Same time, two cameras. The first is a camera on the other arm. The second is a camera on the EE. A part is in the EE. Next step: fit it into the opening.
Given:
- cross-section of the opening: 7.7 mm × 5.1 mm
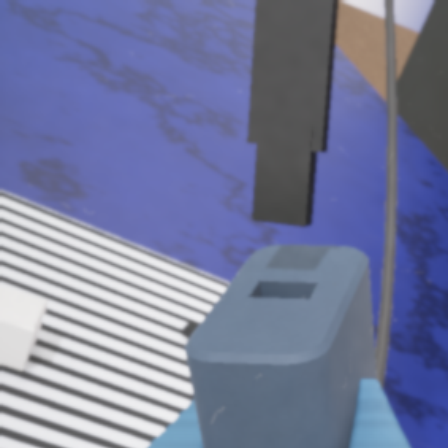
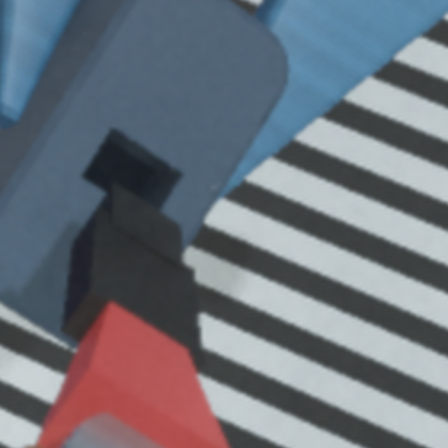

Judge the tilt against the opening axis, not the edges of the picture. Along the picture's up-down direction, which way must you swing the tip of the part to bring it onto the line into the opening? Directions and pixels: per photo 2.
Downward
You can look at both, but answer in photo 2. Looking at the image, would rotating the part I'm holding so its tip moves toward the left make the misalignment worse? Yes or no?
No
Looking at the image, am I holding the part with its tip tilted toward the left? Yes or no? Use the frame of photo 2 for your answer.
No
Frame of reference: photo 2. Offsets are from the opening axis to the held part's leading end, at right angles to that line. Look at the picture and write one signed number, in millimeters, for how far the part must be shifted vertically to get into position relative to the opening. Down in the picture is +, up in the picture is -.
-3.5 mm
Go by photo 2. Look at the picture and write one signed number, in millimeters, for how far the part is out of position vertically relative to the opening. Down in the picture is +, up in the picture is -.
+3.5 mm
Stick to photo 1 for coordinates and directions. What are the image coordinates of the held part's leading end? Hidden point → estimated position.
x=282, y=223
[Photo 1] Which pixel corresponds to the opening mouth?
x=283, y=289
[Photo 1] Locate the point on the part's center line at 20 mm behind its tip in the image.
x=293, y=59
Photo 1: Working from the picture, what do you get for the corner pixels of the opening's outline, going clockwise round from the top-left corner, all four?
x=259, y=280, x=318, y=281, x=308, y=298, x=248, y=296
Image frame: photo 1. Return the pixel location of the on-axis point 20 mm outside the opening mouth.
x=264, y=132
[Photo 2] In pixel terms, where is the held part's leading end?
x=133, y=222
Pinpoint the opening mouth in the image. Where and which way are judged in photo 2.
x=132, y=175
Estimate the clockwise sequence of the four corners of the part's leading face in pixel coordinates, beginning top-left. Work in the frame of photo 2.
x=114, y=180, x=181, y=223, x=152, y=263, x=86, y=221
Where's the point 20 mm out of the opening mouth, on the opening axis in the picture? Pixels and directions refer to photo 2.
x=199, y=188
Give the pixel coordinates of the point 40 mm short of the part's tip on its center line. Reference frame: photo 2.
x=132, y=405
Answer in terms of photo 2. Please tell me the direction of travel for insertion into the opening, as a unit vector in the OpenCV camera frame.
[-0.26, -0.08, 0.96]
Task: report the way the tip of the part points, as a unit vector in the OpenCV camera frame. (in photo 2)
[0.00, -0.29, 0.96]
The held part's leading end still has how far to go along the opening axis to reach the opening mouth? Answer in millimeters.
7.3 mm
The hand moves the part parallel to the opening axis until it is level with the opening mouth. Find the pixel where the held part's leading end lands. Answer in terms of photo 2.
x=112, y=216
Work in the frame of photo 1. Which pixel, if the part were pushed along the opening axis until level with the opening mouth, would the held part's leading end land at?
x=288, y=276
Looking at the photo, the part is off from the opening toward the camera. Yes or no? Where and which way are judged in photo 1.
No
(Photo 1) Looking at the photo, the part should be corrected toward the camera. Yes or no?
Yes
